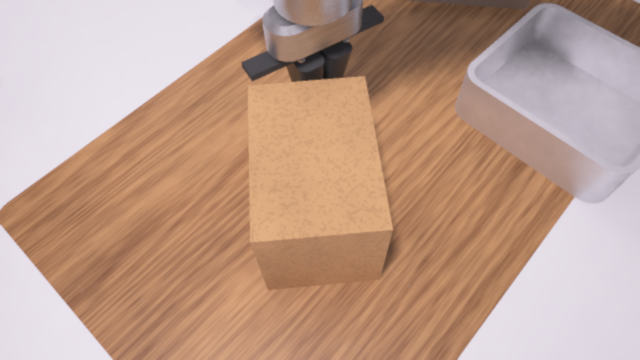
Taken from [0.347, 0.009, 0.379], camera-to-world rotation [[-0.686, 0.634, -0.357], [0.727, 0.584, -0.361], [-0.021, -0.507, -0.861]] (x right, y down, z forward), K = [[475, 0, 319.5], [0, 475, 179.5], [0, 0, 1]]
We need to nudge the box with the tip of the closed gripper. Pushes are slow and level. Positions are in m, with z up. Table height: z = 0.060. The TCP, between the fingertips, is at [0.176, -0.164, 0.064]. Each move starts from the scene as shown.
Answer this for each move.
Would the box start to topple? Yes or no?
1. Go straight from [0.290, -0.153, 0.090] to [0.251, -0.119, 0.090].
No
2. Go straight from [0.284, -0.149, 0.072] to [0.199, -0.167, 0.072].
No
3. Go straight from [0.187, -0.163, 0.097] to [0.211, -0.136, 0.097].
No
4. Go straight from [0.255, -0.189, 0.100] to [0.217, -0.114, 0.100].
No
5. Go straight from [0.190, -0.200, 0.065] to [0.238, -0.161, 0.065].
No
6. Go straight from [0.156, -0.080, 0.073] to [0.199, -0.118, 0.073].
No
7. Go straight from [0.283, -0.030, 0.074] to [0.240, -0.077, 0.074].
No
